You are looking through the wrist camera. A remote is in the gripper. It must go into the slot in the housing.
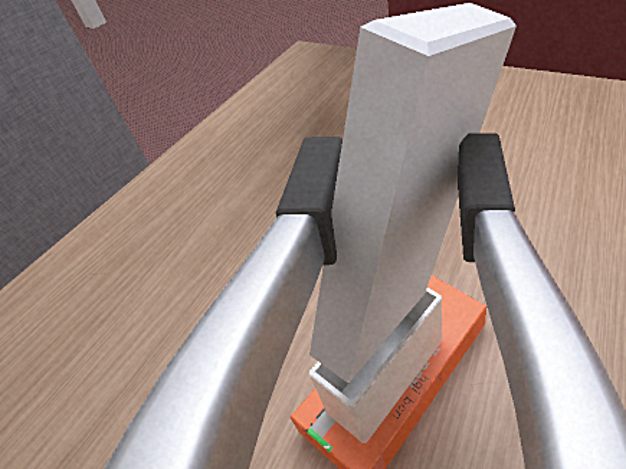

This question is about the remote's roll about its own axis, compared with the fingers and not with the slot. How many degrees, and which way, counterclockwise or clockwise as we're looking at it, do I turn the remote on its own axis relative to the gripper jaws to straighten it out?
29.6 degrees counterclockwise

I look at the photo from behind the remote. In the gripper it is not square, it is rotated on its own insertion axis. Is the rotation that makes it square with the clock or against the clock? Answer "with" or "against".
against

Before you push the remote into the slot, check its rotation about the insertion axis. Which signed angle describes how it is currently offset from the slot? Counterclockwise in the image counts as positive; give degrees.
+5.1°

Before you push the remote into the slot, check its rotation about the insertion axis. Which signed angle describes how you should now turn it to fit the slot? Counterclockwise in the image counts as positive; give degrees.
-5.1°

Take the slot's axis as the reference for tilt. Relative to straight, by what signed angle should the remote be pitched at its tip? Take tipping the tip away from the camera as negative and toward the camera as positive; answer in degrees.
-4.1°

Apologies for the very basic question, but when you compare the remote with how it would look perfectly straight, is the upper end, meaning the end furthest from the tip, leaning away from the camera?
Yes

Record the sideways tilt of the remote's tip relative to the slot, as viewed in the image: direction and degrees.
Left, 17.0°

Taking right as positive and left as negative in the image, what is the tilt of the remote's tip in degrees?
-17.0°

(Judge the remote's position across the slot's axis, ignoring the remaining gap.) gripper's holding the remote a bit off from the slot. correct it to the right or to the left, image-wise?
to the right

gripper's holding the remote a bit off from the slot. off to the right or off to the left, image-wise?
to the left

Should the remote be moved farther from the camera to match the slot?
Yes

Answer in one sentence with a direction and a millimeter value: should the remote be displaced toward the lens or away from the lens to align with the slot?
It should be displaced 5.1 mm away from the lens.

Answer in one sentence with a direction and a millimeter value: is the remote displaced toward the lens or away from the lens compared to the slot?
It is displaced 5.1 mm toward the lens.
